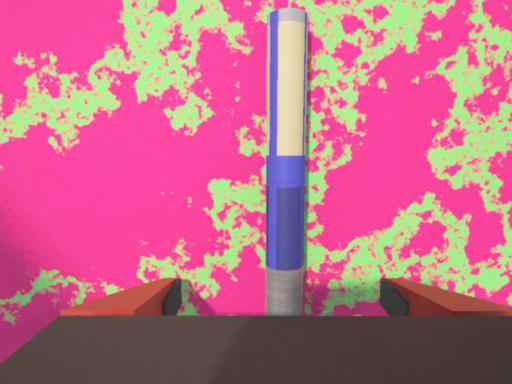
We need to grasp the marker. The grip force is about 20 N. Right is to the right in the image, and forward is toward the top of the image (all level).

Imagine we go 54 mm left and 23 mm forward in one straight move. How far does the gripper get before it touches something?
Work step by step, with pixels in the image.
Path of the gripper's tip: (280, 290) to (155, 239)
Height above the table: 6 mm to 6 mm
After 38 mm, a finger hits the marker at (301, 264).
Answer: About 38 mm
